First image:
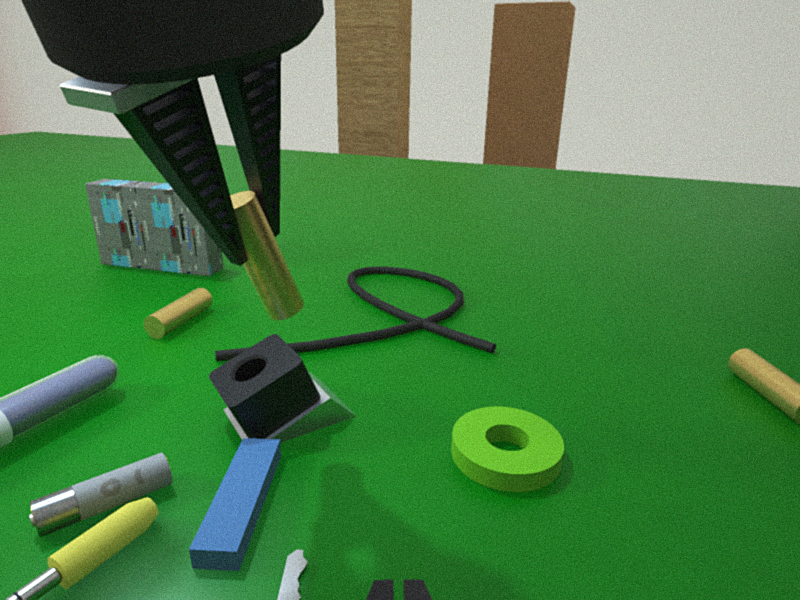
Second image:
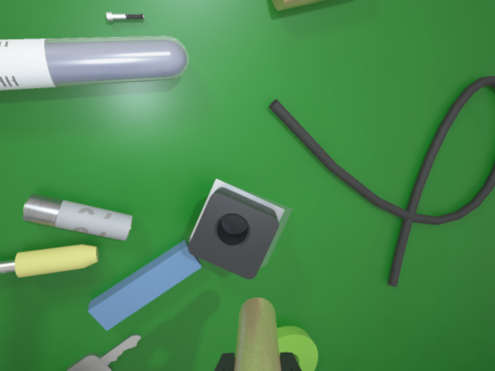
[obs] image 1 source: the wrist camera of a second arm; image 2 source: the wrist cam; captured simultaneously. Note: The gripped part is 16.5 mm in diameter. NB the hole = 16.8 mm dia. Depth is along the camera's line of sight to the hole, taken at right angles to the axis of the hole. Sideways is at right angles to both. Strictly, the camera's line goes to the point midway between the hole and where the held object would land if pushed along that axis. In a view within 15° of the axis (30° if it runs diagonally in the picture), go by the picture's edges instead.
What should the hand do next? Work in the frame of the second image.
Move the gripped part 17.0 mm left and 29.7 mm closer to the camera. Then slide it straight in.
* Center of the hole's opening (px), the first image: [249, 367]
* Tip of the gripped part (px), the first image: [286, 308]
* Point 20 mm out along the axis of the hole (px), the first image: [230, 337]
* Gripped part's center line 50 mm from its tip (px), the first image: [239, 210]
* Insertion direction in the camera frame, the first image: [0.29, 0.79, 0.54]
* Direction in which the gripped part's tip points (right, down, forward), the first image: [0.27, 0.79, 0.55]
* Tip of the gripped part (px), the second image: [257, 314]
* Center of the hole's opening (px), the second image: [232, 231]
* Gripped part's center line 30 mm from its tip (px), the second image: [257, 355]
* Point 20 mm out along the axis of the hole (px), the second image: [229, 241]
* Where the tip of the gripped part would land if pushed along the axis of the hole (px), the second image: [257, 287]
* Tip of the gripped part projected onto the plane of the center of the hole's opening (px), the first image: [311, 358]
